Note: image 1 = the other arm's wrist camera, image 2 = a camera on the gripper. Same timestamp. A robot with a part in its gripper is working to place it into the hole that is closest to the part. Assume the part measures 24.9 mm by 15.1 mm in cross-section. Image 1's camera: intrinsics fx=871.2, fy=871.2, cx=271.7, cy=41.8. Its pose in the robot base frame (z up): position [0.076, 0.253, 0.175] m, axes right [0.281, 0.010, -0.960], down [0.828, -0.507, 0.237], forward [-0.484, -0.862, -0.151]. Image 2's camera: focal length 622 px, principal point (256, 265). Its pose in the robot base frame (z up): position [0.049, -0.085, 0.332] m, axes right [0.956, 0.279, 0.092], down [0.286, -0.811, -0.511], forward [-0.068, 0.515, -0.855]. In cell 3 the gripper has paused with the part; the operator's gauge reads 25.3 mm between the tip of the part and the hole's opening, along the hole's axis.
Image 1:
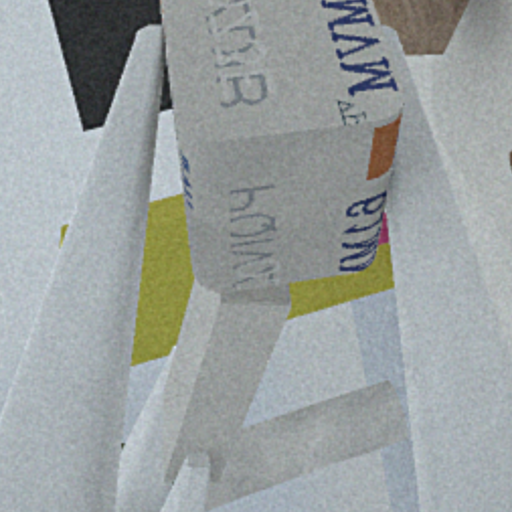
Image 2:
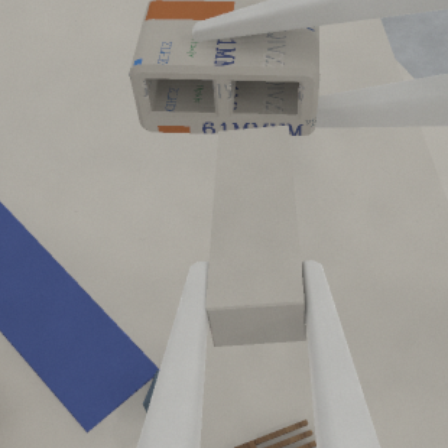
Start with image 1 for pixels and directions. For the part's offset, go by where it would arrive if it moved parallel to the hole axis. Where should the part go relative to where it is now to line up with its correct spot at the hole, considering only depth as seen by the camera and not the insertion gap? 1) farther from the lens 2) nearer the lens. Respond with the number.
2
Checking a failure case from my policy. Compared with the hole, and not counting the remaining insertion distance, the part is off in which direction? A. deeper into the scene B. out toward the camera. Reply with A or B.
A
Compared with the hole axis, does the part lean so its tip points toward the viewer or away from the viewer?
Away
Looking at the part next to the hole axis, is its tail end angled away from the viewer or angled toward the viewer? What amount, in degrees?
Toward, 5°
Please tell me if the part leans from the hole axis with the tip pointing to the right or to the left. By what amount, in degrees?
Right, 12°
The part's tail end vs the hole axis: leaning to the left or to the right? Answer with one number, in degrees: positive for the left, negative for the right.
12
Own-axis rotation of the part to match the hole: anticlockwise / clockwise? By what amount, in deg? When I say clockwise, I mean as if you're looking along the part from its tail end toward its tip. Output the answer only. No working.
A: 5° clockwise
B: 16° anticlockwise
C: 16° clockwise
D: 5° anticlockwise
A
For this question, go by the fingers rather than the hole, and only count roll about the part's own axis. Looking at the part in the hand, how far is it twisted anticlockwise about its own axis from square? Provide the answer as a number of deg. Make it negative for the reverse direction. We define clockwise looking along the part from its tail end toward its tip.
5
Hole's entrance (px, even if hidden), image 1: (255, 195)
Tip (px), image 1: (252, 252)
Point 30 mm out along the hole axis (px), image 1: (255, 272)
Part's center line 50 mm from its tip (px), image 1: (212, 369)
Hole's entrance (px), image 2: (264, 100)
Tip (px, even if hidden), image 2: (255, 145)
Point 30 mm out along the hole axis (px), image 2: (261, 156)
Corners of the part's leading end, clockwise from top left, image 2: (220, 131), (287, 125), (289, 159), (225, 164)
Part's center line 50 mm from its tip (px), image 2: (256, 233)
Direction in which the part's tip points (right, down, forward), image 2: [-0.01, -0.67, 0.74]
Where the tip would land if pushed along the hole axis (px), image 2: (258, 99)
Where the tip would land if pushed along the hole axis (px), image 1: (251, 185)
